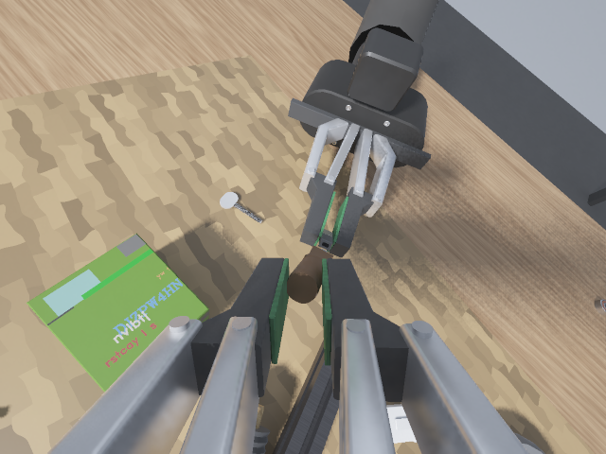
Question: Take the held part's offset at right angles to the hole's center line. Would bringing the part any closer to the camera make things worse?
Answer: No
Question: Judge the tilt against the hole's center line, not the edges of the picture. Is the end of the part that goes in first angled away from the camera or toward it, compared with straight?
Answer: away
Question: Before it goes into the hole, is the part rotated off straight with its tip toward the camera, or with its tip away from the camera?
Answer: It's rotated with its tip away from the camera.
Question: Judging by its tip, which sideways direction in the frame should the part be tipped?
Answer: Left
